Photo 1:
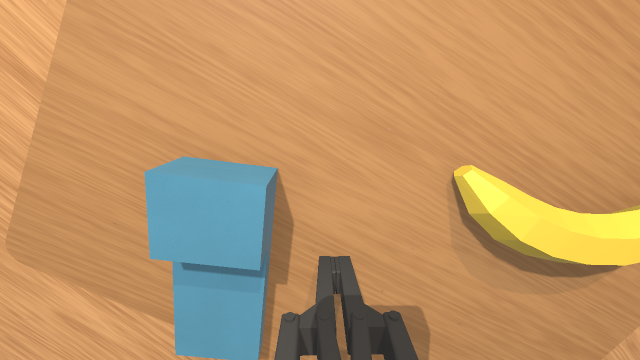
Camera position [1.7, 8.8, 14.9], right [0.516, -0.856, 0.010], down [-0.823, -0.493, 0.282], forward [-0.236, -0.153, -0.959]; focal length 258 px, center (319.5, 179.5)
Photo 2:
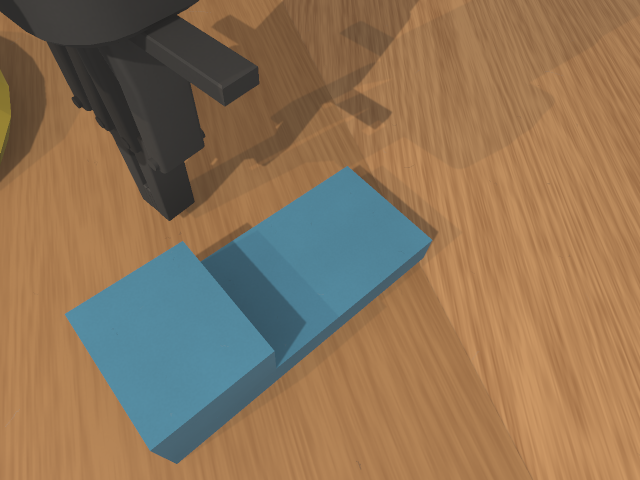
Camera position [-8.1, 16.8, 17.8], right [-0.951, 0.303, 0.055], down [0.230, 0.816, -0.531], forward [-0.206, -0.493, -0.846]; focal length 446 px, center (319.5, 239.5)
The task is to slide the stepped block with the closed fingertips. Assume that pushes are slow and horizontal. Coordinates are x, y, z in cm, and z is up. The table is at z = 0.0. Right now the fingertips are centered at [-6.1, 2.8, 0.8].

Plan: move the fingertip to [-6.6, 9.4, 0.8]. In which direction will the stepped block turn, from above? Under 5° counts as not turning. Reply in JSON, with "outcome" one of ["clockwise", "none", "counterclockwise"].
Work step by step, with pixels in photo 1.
The push goes from [334, 266] to [237, 223].
In photo 1, it goes mostly left.
The center of mass is at [221, 253]. Projected to the push's height, it's at [224, 248].
The push's line passes above the center of mass.
Pushing left, above the center of mass, turns it counterclockwise.
Answer: {"outcome": "counterclockwise"}
